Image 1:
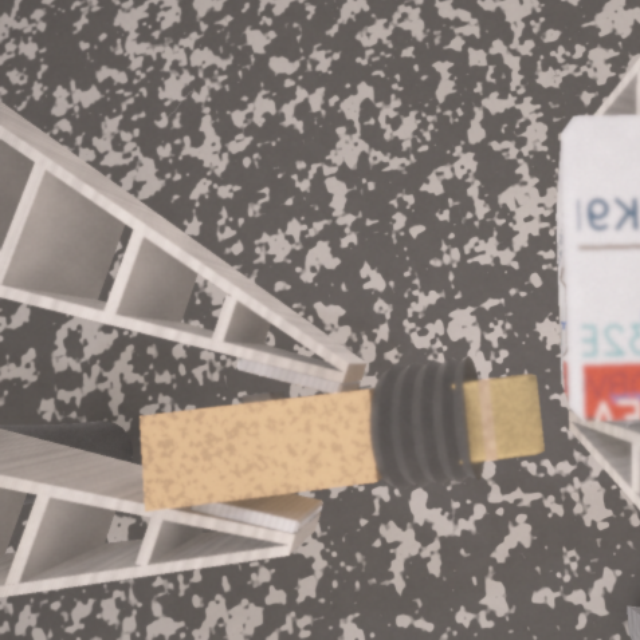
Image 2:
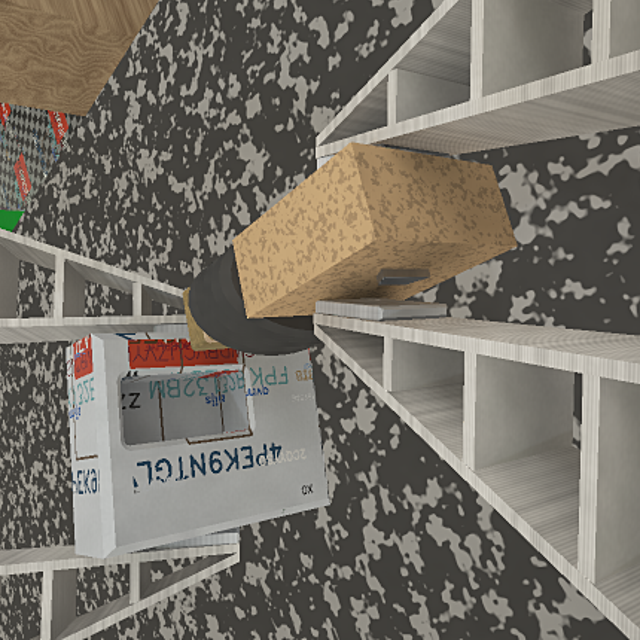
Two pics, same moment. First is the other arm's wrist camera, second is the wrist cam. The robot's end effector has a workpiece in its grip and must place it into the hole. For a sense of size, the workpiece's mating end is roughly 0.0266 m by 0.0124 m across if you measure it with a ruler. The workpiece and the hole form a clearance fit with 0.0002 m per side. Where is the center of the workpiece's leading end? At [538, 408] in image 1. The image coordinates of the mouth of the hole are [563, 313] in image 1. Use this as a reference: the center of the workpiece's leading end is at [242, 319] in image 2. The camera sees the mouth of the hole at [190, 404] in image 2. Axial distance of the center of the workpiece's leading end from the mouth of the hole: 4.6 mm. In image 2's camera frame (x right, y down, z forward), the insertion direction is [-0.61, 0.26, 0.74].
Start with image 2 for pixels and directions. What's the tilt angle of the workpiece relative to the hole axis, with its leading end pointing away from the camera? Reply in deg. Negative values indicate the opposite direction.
+1
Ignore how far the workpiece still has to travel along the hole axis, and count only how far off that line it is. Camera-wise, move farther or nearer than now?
Nearer
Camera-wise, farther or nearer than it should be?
Farther
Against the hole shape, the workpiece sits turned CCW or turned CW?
CCW
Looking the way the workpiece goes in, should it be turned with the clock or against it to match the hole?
With it
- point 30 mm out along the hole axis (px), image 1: [373, 319]
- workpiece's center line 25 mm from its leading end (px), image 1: [396, 425]
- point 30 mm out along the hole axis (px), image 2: [276, 382]
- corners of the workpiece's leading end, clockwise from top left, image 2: [182, 294], [287, 291], [297, 342], [191, 351]
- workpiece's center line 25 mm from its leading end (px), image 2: [310, 278]
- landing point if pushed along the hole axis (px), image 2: [231, 324]
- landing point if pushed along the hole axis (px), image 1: [564, 407]
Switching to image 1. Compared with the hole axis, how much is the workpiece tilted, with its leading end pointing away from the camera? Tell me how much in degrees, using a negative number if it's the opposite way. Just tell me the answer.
+2
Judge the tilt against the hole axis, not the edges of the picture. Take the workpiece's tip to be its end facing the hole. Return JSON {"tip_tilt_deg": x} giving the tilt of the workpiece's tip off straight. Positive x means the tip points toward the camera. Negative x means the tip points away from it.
{"tip_tilt_deg": -2}
